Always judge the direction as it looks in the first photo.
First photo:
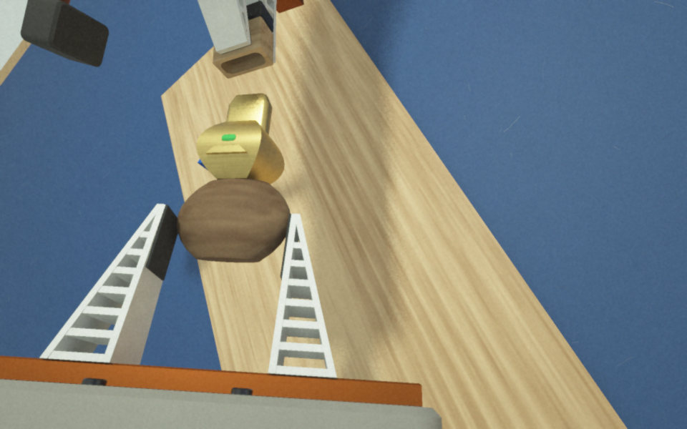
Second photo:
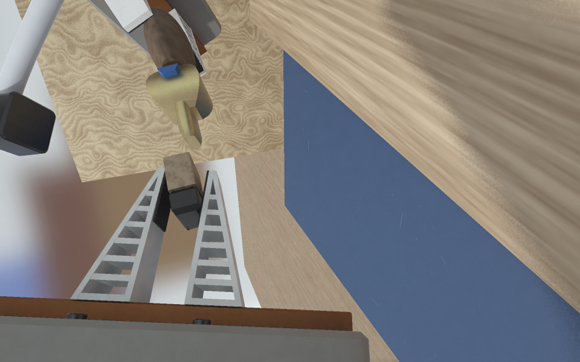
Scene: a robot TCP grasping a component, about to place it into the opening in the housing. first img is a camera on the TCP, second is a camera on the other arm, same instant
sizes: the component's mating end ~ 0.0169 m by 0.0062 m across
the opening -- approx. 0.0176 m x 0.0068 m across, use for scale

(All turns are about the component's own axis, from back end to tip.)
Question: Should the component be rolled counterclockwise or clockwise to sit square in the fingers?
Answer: Clockwise
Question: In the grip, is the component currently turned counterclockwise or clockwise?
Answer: Counterclockwise
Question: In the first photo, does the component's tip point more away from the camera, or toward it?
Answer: Away
